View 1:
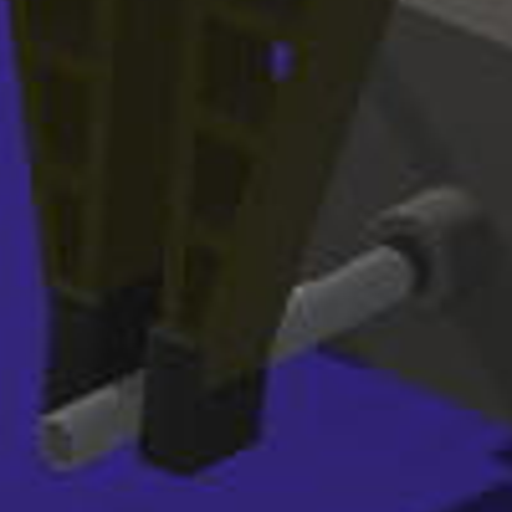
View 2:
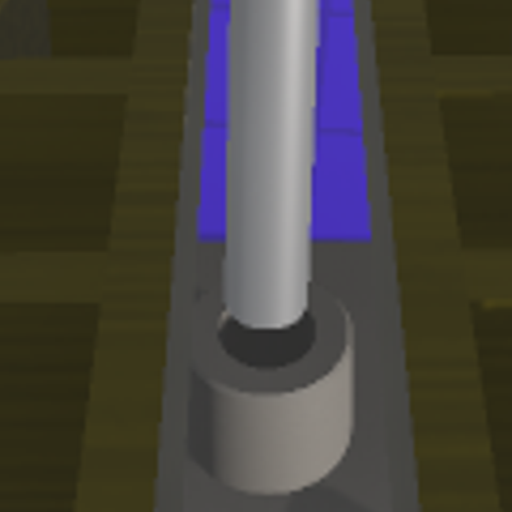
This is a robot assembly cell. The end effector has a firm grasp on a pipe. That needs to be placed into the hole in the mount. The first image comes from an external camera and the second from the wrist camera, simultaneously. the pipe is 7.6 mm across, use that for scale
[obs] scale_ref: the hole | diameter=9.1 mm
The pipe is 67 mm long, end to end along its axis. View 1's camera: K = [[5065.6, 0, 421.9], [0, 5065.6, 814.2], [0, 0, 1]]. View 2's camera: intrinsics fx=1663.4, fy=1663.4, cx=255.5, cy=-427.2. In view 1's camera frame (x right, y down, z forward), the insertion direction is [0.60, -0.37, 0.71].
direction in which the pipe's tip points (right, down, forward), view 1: [0.63, -0.40, 0.67]
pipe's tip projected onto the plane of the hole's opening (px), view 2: (266, 330)
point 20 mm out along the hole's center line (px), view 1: (316, 310)
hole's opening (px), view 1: (406, 265)

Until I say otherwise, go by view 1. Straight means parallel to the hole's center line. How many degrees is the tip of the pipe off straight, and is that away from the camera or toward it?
3°, toward the camera
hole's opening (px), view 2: (267, 330)

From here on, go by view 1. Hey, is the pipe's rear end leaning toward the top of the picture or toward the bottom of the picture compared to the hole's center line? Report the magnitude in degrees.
down, 1°
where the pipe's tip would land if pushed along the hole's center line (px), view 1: (407, 265)
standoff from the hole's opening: 3.7 mm
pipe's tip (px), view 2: (265, 298)
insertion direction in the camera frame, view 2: [0.01, 0.94, 0.34]
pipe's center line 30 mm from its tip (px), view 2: (273, 9)
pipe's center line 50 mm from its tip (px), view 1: (148, 398)
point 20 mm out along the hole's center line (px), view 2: (266, 149)
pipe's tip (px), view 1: (391, 273)

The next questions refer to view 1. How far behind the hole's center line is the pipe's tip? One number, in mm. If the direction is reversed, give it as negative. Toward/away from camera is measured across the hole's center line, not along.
-0.1
